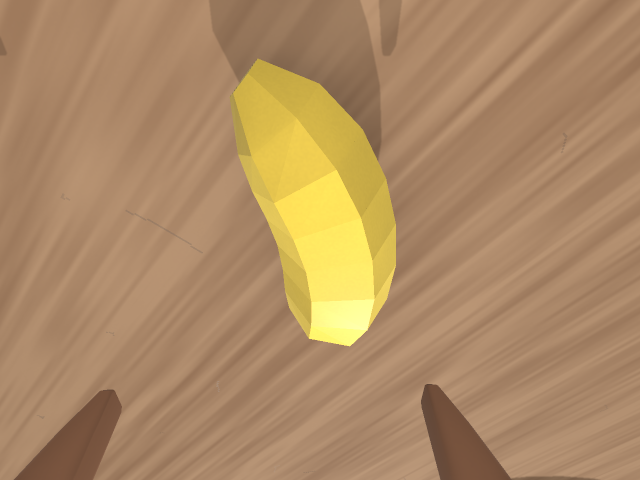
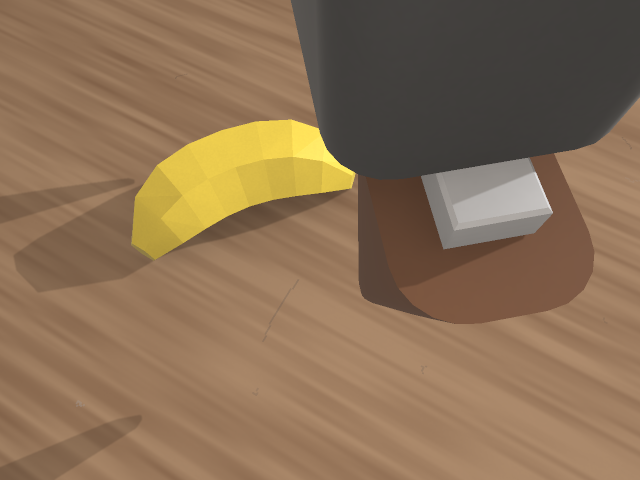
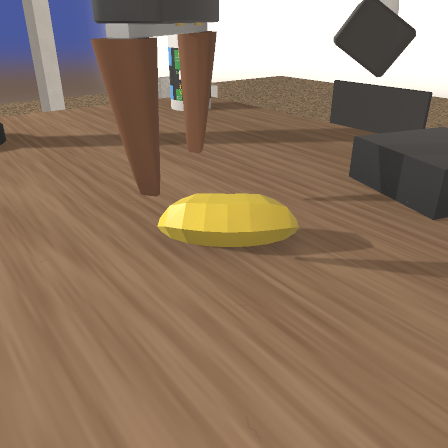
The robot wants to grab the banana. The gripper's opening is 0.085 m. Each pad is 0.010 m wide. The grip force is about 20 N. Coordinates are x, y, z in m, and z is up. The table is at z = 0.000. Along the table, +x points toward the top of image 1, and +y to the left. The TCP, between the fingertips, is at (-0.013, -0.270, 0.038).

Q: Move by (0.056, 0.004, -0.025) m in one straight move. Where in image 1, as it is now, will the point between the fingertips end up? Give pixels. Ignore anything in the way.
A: (248, 174)

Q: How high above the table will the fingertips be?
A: 0.013 m

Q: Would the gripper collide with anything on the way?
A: No
